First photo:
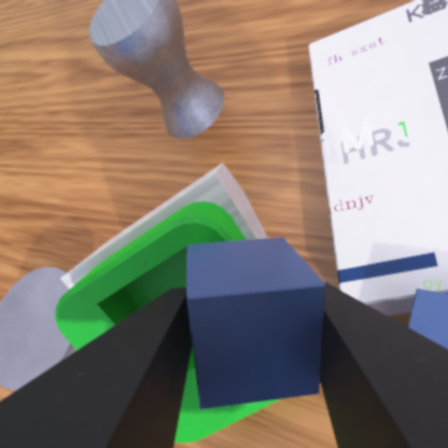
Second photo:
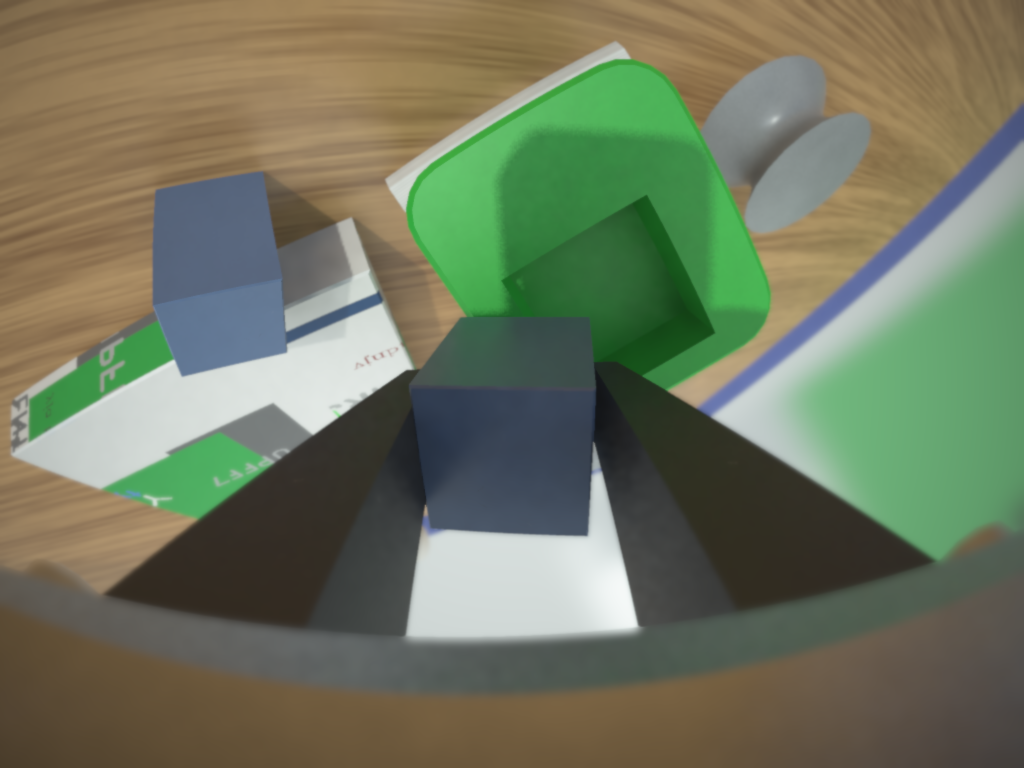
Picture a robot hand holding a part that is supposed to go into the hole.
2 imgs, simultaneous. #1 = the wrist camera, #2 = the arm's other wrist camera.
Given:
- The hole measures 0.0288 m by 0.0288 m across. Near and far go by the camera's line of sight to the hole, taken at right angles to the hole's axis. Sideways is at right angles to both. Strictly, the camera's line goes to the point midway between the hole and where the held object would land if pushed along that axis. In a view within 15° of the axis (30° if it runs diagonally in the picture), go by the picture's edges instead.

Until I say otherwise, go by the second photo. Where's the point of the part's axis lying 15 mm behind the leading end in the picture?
(516, 416)

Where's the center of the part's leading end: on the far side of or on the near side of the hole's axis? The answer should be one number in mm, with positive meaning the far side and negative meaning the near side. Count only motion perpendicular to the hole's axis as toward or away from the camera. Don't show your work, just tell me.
4

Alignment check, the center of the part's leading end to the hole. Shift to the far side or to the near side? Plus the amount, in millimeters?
4 mm to the near side

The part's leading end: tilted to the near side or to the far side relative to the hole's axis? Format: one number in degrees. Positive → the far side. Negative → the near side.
3

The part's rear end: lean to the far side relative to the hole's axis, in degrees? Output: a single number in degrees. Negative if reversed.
-3

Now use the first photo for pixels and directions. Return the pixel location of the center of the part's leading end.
(237, 284)

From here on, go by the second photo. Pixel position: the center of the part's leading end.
(526, 376)

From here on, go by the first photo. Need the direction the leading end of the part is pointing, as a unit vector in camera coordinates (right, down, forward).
[-0.15, -0.41, 0.90]

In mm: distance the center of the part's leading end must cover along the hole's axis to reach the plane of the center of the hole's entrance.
4 mm

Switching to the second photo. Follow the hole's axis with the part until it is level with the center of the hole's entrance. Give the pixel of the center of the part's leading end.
(524, 366)

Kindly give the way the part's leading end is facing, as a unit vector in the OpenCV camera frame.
[0.12, -0.40, 0.91]

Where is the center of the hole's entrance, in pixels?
(615, 306)

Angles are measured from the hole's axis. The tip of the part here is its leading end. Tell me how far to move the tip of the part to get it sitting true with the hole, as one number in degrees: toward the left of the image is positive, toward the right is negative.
7°

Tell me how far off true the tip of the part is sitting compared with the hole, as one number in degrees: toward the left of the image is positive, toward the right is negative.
-7°

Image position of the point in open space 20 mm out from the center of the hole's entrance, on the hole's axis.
(644, 345)

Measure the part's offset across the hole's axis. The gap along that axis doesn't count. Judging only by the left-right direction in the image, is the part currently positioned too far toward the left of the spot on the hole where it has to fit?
Yes

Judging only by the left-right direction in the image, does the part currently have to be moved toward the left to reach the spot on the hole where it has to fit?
No

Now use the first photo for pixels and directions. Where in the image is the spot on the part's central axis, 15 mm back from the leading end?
(247, 313)

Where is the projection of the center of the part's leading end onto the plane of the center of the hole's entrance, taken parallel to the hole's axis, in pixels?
(238, 278)

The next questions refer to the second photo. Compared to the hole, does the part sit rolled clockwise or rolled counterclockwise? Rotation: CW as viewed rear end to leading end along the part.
clockwise

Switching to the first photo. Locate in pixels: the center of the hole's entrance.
(177, 319)

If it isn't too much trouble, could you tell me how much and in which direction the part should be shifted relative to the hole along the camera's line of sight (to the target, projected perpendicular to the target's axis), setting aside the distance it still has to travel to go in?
15 mm away from the camera
